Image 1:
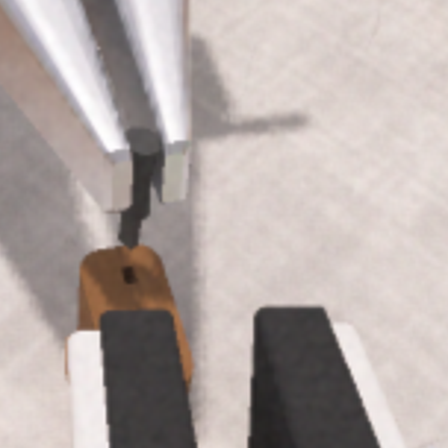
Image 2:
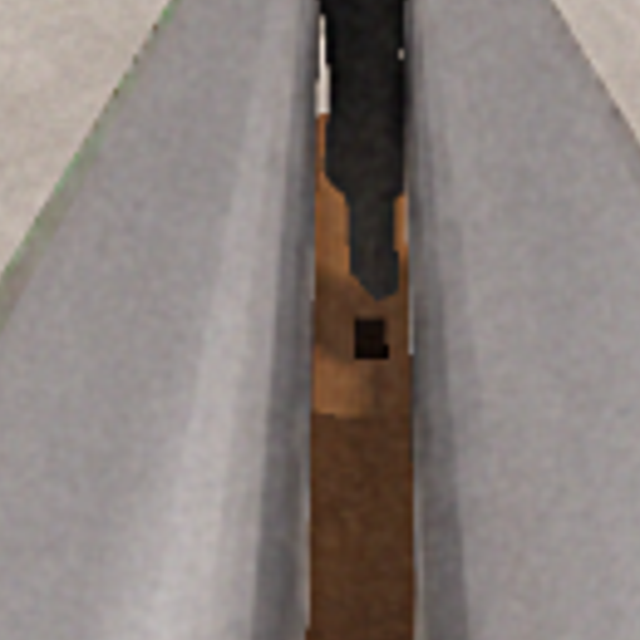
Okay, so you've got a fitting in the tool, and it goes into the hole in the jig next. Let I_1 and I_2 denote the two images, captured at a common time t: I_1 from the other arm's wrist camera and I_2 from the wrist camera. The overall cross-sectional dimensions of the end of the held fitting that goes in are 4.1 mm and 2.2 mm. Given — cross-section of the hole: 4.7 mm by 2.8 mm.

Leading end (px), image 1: (127, 242)
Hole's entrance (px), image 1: (129, 275)
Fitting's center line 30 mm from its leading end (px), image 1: (140, 152)
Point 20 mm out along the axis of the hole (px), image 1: (134, 220)
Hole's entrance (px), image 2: (371, 338)
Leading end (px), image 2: (374, 282)
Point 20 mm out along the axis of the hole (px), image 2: (372, 162)
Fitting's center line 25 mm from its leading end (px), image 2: (363, 40)
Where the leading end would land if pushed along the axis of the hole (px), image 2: (373, 358)
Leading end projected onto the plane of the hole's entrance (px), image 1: (125, 267)
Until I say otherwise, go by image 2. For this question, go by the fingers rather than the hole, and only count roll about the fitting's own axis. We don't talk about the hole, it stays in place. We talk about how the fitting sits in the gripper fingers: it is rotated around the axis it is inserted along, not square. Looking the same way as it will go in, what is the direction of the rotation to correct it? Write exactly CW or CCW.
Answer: CW
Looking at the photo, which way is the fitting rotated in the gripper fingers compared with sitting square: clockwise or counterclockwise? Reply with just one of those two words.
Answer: counterclockwise
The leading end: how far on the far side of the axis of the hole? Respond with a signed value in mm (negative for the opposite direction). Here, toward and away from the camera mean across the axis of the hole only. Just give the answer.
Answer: -2.3
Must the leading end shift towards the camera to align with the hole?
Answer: No
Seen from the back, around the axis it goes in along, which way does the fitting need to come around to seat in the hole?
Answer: Clockwise
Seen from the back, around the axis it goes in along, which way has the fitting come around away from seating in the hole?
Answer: Counterclockwise
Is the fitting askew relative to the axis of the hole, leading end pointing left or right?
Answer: Right
